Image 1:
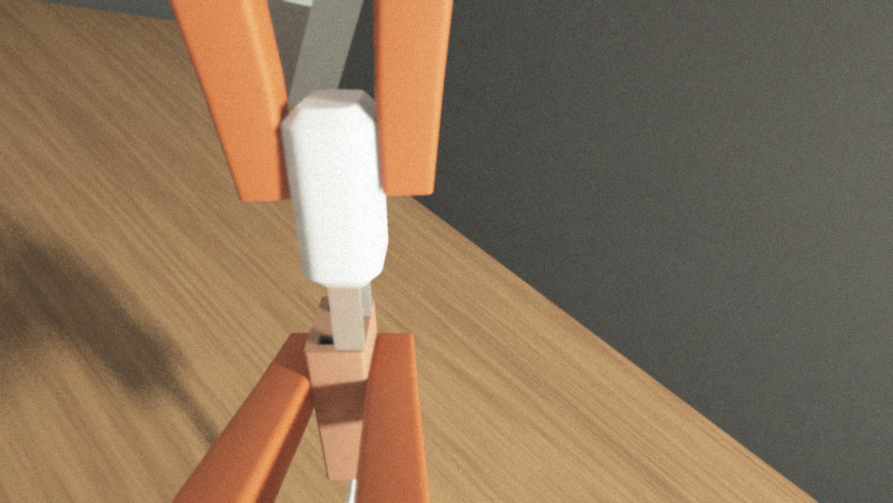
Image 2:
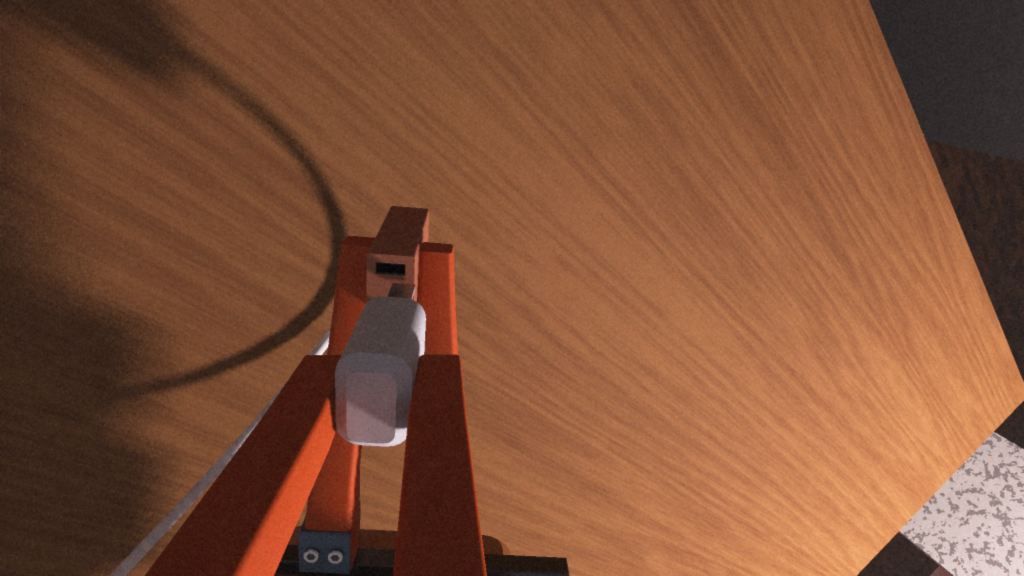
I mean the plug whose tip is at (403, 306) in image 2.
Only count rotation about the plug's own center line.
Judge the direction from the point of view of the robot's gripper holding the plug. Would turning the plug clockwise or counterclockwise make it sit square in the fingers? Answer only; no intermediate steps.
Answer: counterclockwise
